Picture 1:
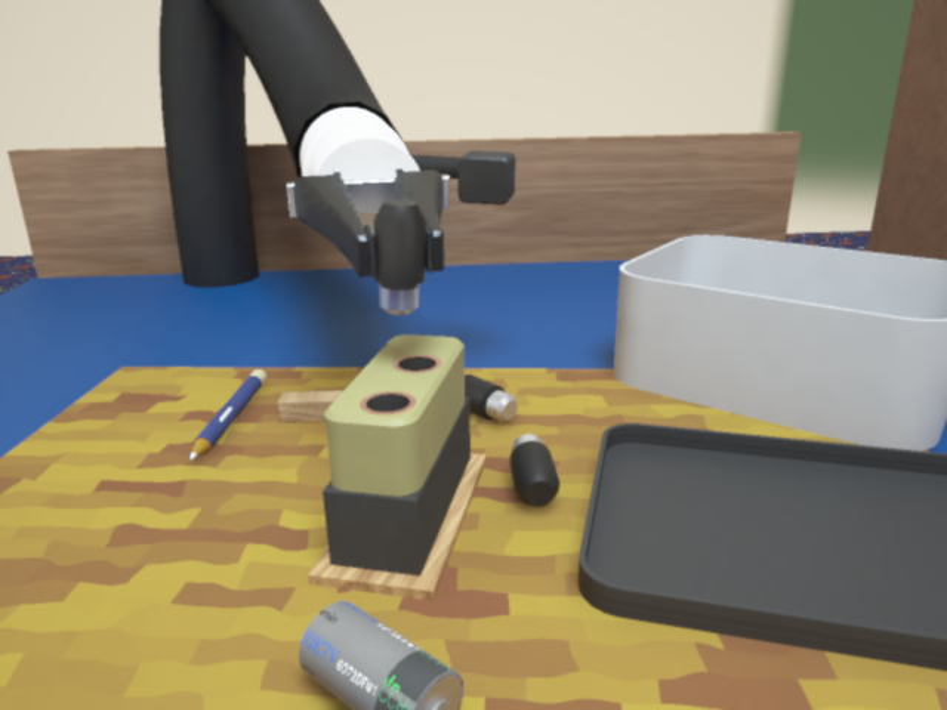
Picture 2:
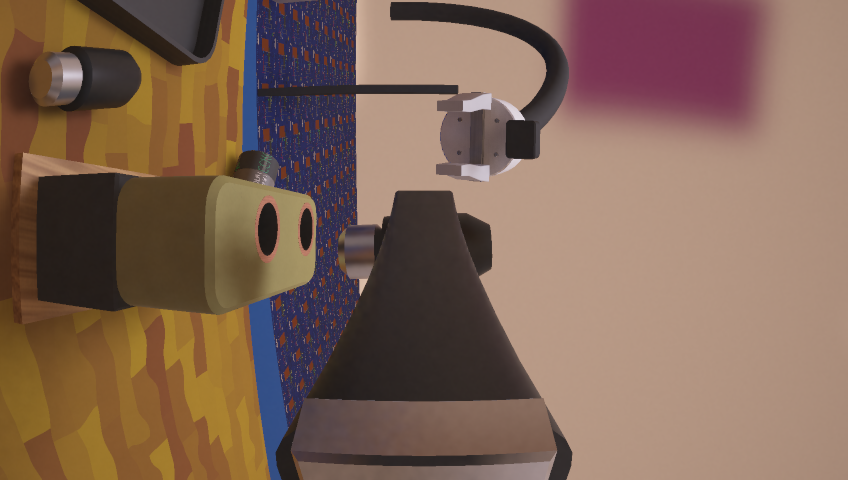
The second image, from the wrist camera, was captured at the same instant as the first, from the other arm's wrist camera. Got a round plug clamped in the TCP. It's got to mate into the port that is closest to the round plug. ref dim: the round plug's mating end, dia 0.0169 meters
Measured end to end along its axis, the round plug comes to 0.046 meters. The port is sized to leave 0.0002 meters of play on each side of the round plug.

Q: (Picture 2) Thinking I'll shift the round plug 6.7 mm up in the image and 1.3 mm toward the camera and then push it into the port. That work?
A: No. Tilt the round plug's tail end 4° down in the image, pivoting on its tip. Then make that move, and slide it straight in.
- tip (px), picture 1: (399, 310)
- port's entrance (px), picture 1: (417, 363)
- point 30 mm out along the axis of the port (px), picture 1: (414, 298)
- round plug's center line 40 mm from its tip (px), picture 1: (400, 217)
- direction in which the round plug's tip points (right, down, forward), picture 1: [-0.05, 0.92, 0.39]
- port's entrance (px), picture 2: (268, 229)
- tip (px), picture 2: (342, 252)
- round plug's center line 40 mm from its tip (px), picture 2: (470, 247)
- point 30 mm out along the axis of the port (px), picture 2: (358, 231)
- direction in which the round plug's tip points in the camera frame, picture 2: [-1.00, 0.04, 0.05]
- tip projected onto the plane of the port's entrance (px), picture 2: (269, 249)
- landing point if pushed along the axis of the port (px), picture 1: (401, 363)

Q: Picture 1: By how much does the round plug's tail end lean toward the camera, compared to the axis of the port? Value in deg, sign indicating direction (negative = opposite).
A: 2

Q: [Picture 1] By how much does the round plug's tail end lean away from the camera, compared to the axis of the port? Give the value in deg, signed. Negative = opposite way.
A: -2
